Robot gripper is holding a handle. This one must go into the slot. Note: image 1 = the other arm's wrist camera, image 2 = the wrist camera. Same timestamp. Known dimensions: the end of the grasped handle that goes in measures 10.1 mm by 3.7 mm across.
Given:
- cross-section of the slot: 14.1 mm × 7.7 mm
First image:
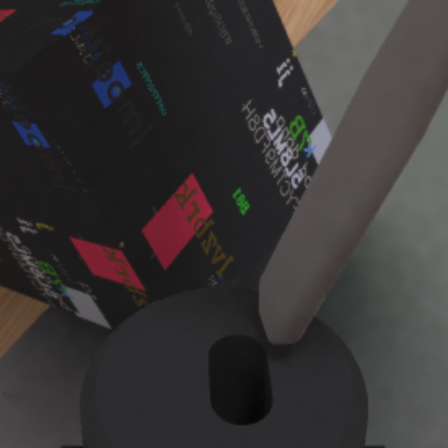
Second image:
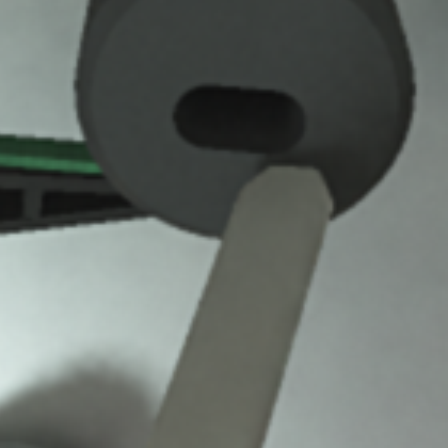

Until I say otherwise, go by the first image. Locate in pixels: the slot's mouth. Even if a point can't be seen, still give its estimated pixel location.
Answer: (239, 376)
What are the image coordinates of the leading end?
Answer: (270, 324)
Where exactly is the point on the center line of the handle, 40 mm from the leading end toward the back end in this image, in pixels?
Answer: (389, 110)
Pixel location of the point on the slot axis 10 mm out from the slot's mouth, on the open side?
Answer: (240, 316)
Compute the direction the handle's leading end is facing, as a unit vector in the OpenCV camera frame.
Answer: [-0.27, 0.77, 0.57]
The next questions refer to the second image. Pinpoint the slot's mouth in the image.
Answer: (239, 119)
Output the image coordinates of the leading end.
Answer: (293, 174)
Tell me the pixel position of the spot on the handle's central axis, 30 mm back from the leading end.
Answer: (220, 396)
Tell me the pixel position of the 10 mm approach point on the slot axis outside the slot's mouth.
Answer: (241, 166)
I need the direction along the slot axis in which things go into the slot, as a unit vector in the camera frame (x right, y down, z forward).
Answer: [0.09, -0.36, 0.93]
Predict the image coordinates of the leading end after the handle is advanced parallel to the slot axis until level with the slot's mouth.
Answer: (292, 162)
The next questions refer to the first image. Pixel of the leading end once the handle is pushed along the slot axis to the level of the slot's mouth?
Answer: (270, 338)
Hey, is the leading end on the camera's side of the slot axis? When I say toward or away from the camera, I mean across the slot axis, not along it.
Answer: no
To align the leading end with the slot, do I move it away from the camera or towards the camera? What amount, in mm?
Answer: towards, 6.6 mm
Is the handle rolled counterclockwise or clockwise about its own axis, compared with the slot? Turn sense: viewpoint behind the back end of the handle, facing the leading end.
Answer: counterclockwise
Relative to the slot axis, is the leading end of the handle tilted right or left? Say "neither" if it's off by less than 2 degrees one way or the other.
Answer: left
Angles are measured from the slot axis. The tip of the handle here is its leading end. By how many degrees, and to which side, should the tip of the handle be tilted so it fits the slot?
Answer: 16° to the right
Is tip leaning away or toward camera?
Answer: away
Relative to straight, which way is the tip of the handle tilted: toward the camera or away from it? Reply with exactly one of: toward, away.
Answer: away
